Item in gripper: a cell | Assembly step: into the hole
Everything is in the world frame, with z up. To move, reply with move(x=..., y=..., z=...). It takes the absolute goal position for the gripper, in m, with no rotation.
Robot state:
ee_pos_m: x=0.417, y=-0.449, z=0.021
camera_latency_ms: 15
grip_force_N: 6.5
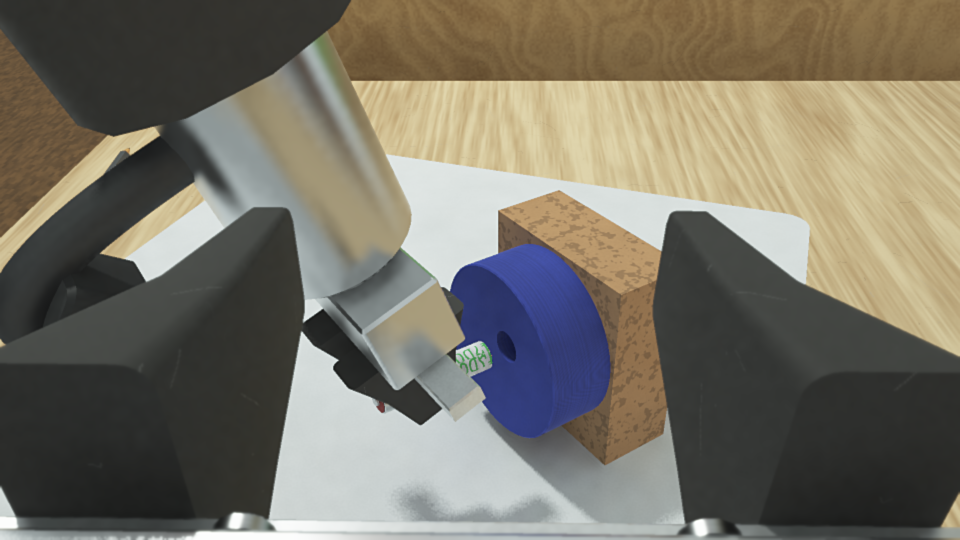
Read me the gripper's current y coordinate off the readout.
-0.449 m
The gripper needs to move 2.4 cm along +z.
move(x=0.417, y=-0.449, z=0.045)
